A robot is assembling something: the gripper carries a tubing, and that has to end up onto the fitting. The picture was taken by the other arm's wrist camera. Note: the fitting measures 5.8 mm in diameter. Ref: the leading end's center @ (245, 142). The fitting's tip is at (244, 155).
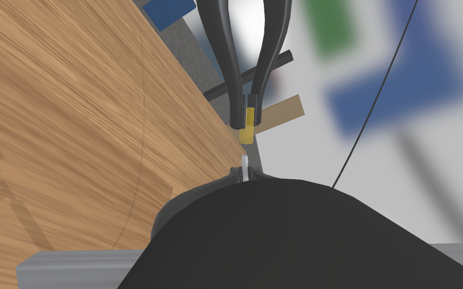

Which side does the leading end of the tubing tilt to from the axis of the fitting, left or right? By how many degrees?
Left, 2°
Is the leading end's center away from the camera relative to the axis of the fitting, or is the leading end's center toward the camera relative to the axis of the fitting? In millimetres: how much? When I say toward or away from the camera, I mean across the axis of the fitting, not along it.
Unclear from this view: somewhere between 4.0 mm toward and 7.0 mm away. A closer look or another angle would help.
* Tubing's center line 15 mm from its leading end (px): (246, 123)
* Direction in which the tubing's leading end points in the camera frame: [-0.02, 0.96, 0.28]
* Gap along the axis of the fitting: 10.9 mm
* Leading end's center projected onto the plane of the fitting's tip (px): (246, 155)
